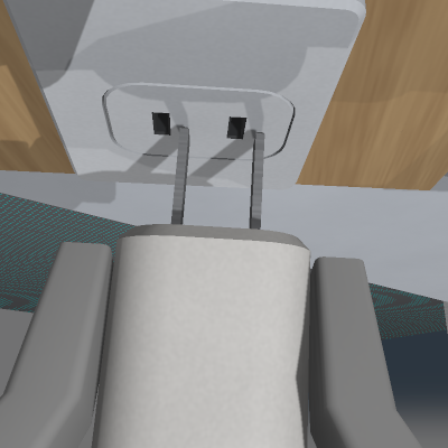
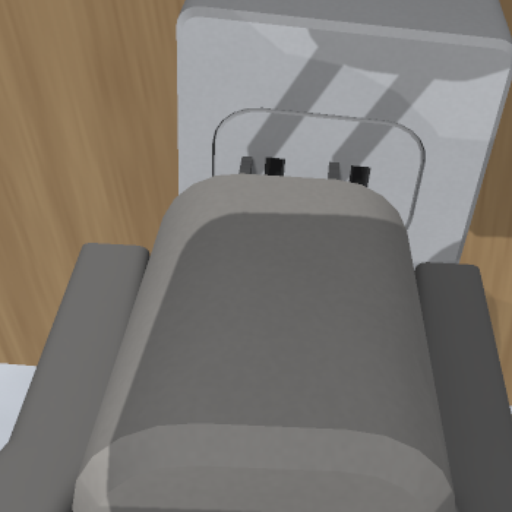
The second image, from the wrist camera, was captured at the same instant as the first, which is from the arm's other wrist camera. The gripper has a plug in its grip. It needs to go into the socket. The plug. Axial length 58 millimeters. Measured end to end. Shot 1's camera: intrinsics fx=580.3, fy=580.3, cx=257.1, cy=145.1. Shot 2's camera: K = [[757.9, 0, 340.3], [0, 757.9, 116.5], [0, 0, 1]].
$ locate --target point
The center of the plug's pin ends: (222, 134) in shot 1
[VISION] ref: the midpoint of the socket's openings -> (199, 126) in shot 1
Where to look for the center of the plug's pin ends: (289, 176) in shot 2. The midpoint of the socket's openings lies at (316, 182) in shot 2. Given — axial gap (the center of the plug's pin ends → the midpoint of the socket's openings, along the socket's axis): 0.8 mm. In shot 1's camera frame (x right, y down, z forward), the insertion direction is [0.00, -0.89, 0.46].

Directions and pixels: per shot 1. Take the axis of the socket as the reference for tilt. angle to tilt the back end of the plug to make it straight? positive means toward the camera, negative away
+9°
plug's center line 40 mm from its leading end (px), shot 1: (205, 384)
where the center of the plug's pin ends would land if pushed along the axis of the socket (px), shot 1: (222, 130)

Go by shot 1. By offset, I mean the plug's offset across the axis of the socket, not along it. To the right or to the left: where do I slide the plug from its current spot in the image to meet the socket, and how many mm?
To the left, 4.0 mm
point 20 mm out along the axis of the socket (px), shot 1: (192, 239)

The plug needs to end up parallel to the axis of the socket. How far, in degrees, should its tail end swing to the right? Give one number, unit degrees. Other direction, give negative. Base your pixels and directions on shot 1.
2

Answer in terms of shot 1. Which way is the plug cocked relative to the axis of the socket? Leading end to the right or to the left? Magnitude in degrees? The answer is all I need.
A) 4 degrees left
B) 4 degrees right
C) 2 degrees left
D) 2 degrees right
D
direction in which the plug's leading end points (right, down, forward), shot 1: [0.05, -0.95, 0.32]
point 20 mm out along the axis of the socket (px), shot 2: (309, 282)
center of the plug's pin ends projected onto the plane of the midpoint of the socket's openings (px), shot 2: (290, 173)
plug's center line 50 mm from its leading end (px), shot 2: (269, 464)

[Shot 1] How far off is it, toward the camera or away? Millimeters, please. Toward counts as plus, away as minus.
-1.3 mm

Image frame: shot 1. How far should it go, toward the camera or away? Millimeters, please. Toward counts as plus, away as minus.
+1.3 mm

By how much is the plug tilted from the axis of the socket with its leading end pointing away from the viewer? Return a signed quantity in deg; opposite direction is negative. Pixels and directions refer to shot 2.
9

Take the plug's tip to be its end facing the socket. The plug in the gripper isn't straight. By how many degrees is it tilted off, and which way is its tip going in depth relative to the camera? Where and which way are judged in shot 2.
9°, tip away from the camera
